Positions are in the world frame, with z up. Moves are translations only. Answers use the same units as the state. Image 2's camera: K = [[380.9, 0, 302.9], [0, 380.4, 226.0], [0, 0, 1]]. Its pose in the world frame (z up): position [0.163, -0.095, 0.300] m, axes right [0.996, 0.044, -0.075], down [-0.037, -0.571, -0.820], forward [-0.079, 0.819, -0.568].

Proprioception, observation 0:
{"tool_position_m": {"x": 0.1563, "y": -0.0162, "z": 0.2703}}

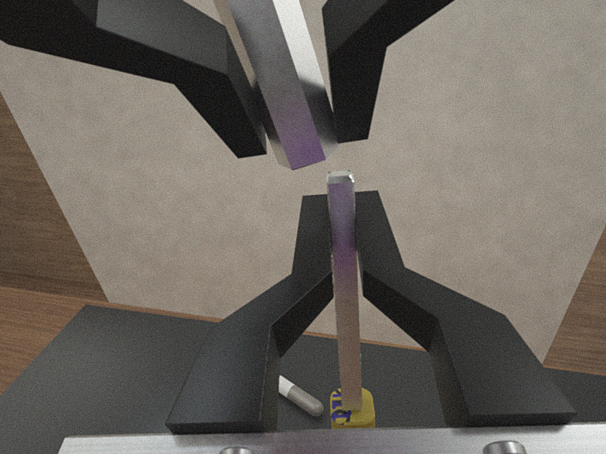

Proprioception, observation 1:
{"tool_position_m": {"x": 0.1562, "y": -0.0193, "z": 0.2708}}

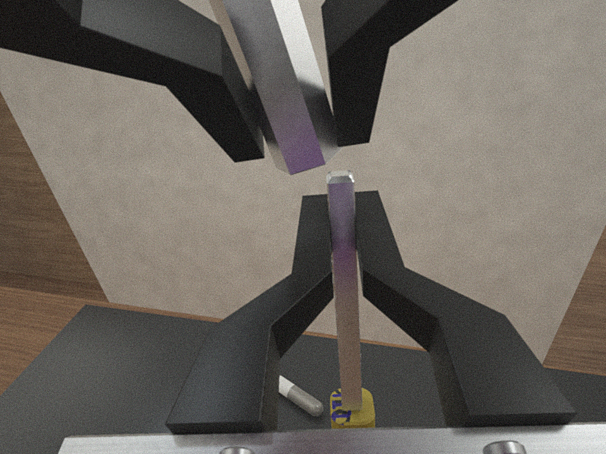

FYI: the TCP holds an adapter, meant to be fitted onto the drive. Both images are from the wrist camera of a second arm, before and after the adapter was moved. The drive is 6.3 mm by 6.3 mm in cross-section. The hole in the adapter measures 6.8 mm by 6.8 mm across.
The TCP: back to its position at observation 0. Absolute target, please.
{"x": 0.1563, "y": -0.0162, "z": 0.2703}
